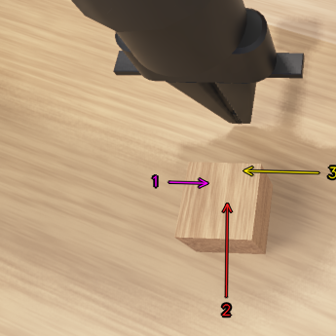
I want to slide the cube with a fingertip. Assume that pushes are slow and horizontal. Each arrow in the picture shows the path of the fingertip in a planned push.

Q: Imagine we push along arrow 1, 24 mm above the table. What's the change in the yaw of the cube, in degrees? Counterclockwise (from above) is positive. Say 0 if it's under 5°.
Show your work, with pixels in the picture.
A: The push goes from [169, 182] to [207, 183].
In the picture, it goes mostly right.
The center of mass is at [227, 209].
The push's line passes above the center of mass.
Pushing right, above the center of mass, turns it clockwise.
Answer: -23
